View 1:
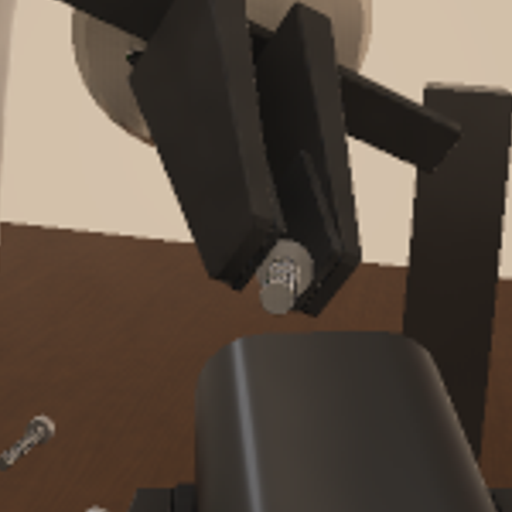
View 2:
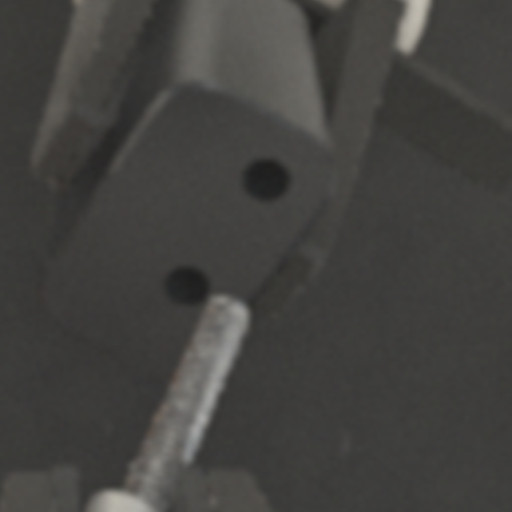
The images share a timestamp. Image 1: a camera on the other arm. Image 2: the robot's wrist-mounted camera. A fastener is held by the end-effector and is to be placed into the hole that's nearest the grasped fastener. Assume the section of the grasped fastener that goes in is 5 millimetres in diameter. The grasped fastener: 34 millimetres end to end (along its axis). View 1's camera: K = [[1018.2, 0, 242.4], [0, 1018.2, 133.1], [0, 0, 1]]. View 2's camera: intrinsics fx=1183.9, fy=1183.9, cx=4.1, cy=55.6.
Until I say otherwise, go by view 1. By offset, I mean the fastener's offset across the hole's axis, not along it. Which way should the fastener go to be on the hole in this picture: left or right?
left

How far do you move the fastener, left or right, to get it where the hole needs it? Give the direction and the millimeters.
2 mm left

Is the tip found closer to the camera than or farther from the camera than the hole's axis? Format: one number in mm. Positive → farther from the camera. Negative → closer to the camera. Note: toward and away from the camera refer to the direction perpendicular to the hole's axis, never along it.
5

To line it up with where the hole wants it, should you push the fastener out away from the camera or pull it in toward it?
Pull in

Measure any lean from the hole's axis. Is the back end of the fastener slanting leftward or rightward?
It slants rightward.

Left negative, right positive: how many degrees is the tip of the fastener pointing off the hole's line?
-4°

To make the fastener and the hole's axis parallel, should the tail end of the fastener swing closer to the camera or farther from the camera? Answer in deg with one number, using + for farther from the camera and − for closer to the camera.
-22

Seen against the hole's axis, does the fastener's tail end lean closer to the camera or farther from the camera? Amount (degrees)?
Farther, 22°

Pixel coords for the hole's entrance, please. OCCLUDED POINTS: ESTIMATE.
[274, 396]

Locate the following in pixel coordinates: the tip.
[277, 298]

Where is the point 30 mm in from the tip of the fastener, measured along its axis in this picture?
[284, 270]

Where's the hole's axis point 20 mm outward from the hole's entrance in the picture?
[260, 303]

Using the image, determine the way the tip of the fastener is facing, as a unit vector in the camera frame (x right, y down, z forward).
[-0.08, 0.00, -1.00]

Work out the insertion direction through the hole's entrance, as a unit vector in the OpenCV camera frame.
[0.06, 0.36, -0.93]

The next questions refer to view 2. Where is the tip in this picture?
[228, 312]

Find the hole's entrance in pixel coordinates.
[266, 180]

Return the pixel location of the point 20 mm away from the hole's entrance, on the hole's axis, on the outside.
[271, 256]

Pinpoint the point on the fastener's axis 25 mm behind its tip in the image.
[150, 491]

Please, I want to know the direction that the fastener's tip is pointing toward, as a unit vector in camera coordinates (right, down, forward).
[0.44, -0.55, 0.71]

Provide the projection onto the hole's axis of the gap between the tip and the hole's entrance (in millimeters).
29 mm

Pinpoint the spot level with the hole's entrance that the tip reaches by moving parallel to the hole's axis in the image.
[227, 194]

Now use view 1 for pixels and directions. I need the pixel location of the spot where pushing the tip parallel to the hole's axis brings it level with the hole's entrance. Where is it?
[301, 429]
